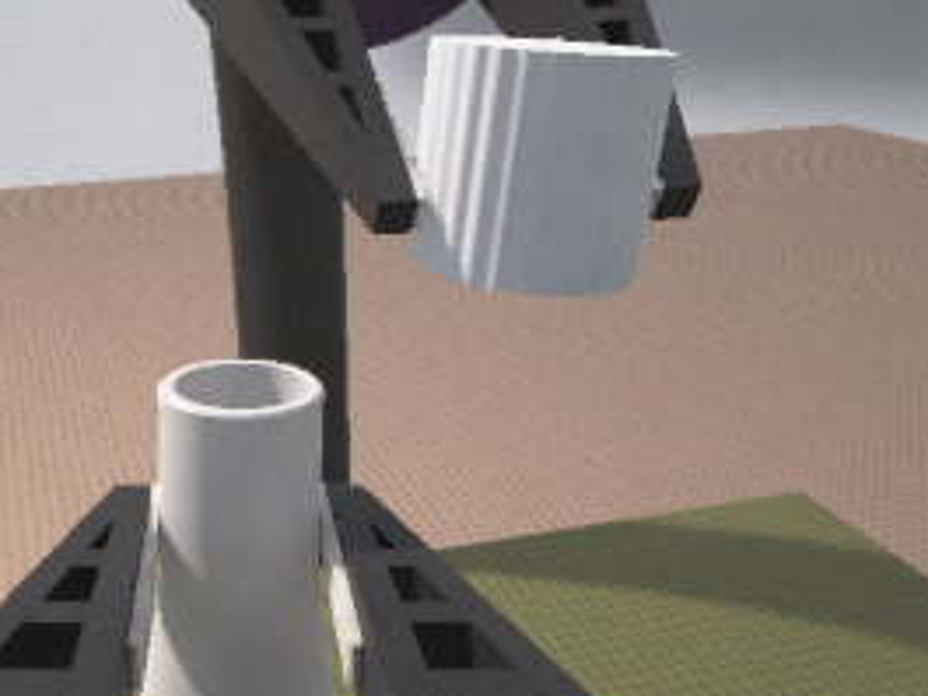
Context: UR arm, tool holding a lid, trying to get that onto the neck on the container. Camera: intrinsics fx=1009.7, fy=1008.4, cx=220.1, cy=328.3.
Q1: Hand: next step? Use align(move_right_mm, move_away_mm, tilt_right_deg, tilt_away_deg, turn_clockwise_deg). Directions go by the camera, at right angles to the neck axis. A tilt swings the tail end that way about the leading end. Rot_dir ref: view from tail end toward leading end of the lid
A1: align(-30.3, -16.6, -3, 2, 0)
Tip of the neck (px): x=240, y=384
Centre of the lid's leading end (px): x=517, y=263
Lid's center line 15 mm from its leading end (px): x=537, y=135
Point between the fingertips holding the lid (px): x=538, y=210
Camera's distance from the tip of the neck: 11.1 cm
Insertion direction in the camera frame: [0.00, 0.96, 0.29]
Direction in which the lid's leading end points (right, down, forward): [-0.05, 0.94, 0.33]
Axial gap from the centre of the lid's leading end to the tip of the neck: 11.0 mm
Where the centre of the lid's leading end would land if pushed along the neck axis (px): x=509, y=352
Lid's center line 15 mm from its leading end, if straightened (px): x=528, y=134
